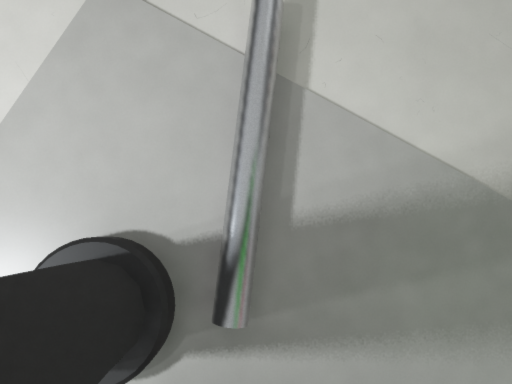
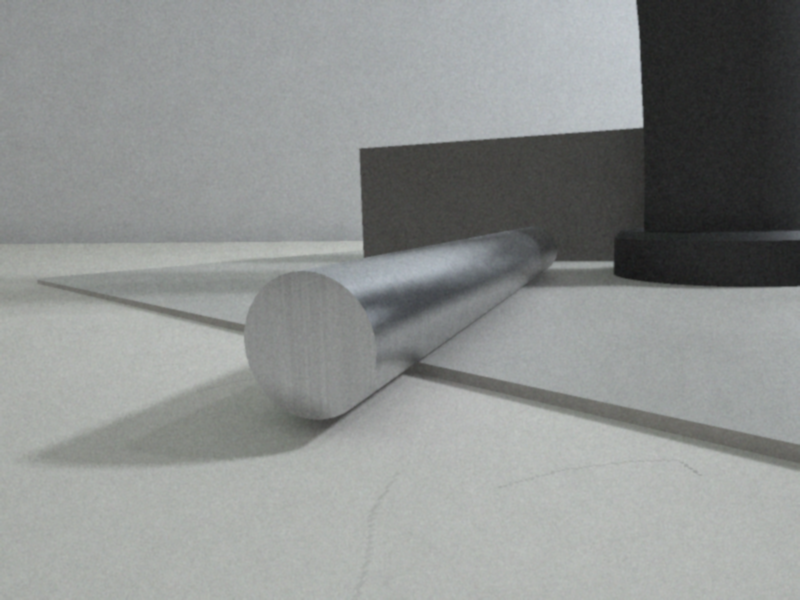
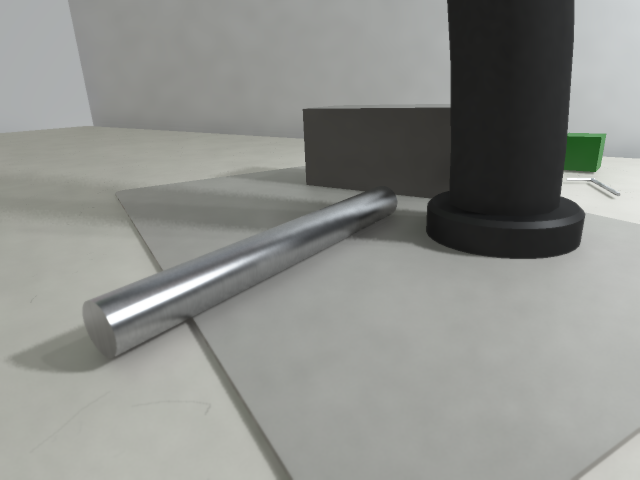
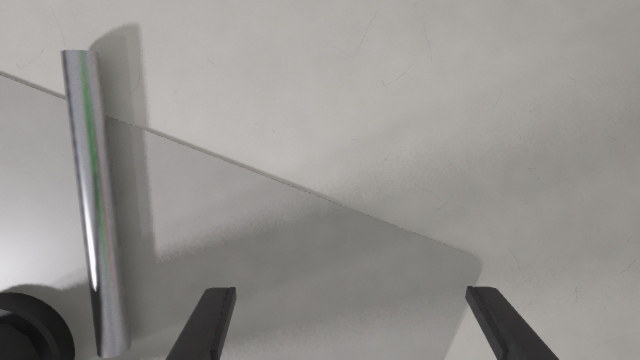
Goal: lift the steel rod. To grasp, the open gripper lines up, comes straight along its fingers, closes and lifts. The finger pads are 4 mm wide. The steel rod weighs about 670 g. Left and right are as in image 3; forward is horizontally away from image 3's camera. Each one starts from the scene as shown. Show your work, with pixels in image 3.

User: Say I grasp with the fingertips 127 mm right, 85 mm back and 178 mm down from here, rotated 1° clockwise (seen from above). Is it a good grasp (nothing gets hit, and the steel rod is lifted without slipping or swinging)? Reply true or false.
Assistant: Open fingertips: [238, 242] and [319, 266]
Their height above the table: 3 mm
Way in: clear.
The fingers overlap it by 20 mm from their tips.
Width at the pads: 22 mm
Once gripped, the pads press on it head-on.
Weight: about 670 g
Center of mass: [289, 243]
The pads can hold that.
Answer: true

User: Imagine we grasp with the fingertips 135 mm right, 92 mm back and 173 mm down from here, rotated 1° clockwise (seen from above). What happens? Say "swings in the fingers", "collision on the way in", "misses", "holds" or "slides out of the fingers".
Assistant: Open fingertips: [249, 238] and [335, 261]
Their height above the table: 8 mm
Way in: clear.
The fingers overlap it by 15 mm from their tips.
Width at the pads: 22 mm
Once gripped, the pads press on it head-on.
Weight: about 670 g
Center of mass: [289, 243]
The pads can hold that.
Answer: holds

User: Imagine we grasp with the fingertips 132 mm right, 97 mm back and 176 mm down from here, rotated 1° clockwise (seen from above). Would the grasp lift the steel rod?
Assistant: Open fingertips: [244, 245] and [330, 270]
Their height above the table: 6 mm
Way in: clear.
The fingers overlap it by 18 mm from their tips.
Width at the pads: 22 mm
Once gripped, the pads press on it head-on.
Weight: about 670 g
Center of mass: [289, 243]
The pads can hold that.
Answer: Yes

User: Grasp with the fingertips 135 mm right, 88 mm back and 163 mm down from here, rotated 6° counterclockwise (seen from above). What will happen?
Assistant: Open fingertips: [244, 222] and [339, 238]
Their height above the table: 18 mm
Way in: clear.
The fingers overlap it by 5 mm from their tips.
They meet a corner or a slope.
That's too steep for friction to hold.
Answer: It slips out of the fingers as they lift.

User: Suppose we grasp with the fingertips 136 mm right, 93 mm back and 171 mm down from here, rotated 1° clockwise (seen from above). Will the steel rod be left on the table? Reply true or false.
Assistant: Open fingertips: [250, 235] and [336, 258]
Their height above the table: 10 mm
Way in: clear.
The fingers overlap it by 13 mm from their tips.
Width at the pads: 22 mm
Once gripped, the pads press on it head-on.
Weight: about 670 g
Center of mass: [289, 243]
The pads can hold that.
Answer: false

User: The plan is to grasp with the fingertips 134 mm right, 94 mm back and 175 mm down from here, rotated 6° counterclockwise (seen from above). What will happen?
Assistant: Open fingertips: [243, 244] and [338, 264]
Their height above the table: 6 mm
Way in: clear.
The fingers overlap it by 18 mm from their tips.
Width at the pads: 22 mm
Once gripped, the pads press on it head-on.
Weight: about 670 g
Center of mass: [289, 243]
The pads can hold that.
Answer: It's held firmly, and lifts cleanly.
